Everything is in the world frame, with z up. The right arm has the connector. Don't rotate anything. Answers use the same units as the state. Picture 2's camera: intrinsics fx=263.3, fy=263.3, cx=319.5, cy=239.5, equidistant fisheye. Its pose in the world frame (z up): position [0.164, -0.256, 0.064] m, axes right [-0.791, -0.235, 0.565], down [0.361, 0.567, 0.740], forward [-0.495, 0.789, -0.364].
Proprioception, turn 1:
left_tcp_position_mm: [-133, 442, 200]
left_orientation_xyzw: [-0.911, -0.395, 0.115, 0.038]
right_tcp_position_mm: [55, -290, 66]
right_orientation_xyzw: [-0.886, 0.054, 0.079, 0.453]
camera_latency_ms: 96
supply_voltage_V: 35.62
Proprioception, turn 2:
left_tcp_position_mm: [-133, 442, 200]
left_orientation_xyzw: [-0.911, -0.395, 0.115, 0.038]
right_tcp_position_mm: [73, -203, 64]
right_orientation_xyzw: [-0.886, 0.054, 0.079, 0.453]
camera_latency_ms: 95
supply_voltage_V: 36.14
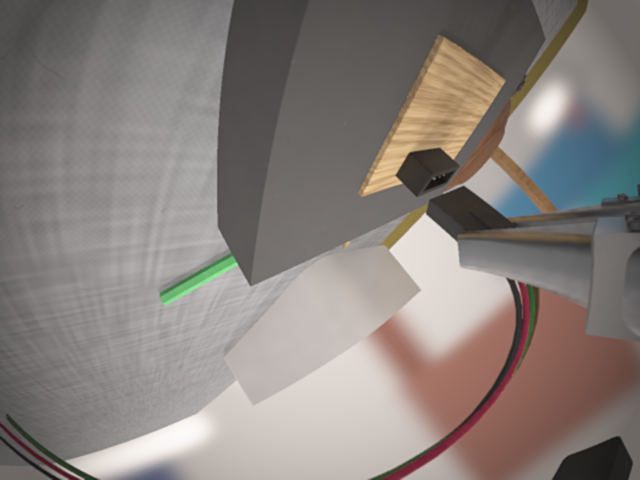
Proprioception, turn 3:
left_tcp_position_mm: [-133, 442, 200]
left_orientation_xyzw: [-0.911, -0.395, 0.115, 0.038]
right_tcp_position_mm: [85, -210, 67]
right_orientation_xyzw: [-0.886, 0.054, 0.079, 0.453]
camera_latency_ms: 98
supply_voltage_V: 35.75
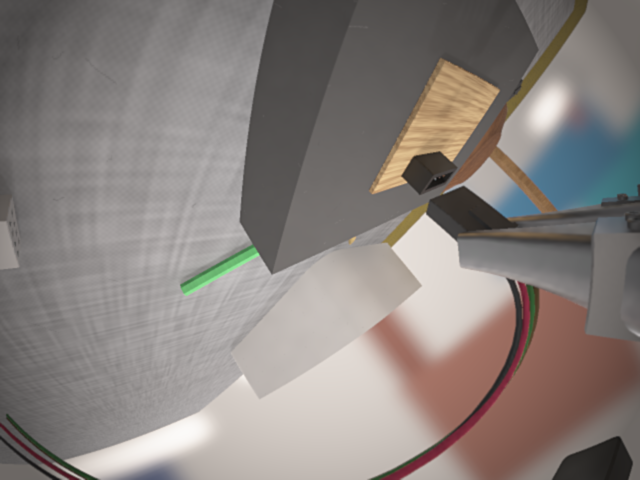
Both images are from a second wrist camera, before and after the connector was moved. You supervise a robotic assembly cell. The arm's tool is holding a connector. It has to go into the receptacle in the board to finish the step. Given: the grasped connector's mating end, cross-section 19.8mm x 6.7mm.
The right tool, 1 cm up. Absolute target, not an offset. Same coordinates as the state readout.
[85, -210, 77]
